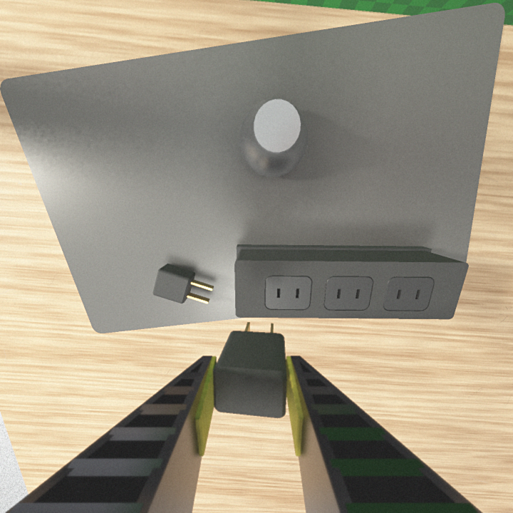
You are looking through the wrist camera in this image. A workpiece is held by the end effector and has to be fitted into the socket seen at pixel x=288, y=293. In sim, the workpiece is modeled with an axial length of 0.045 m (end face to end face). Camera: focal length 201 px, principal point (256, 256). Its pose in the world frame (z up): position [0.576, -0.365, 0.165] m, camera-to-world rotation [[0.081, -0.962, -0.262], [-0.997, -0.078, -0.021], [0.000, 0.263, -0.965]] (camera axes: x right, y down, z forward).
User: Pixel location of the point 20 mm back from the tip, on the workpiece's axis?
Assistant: (256, 349)
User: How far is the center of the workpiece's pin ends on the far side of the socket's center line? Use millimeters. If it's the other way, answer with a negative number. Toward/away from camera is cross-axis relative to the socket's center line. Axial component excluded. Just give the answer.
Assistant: 3
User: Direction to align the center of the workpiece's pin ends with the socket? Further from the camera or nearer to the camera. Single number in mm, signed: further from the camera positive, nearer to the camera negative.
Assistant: -3
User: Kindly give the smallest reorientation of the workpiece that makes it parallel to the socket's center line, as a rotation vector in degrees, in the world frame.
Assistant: [7, -6, 0]
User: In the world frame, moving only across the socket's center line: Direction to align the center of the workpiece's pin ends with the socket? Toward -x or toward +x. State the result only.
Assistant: +x
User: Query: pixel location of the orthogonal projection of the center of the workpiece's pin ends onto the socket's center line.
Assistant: (296, 316)
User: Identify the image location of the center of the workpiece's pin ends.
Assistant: (260, 327)
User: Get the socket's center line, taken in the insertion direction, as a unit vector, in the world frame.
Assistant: [0.00, 0.00, -1.00]
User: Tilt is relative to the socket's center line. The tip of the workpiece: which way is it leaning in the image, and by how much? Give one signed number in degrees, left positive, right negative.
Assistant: -5°
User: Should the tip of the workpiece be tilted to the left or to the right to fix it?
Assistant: The tip should be tilted to the left.
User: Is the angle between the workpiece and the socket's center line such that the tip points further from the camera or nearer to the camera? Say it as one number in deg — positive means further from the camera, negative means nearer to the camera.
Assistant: 8
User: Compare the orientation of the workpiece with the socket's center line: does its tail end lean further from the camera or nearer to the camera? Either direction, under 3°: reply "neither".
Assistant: nearer
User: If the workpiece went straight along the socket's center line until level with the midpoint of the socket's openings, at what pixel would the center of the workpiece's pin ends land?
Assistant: (259, 302)
